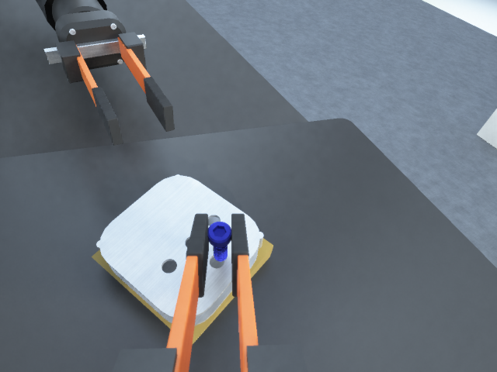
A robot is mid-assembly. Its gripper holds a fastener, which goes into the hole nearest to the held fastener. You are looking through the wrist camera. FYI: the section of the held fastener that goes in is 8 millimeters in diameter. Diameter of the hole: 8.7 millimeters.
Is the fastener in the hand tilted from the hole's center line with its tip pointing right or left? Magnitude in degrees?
0°
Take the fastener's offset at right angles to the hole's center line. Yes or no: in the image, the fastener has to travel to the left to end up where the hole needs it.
Yes
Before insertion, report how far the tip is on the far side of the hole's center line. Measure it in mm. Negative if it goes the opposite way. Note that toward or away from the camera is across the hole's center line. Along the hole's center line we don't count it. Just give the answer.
3
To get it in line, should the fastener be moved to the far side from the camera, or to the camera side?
To the camera side, 3 mm.
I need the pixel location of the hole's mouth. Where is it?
[216, 261]
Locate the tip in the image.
[220, 255]
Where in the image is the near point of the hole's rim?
[217, 268]
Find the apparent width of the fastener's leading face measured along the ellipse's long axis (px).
13
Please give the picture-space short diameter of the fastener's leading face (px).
12
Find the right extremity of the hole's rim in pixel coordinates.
[224, 260]
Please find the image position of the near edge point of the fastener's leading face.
[221, 261]
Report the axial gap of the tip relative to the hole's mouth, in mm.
2
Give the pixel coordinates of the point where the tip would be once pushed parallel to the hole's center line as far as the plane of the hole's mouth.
[220, 256]
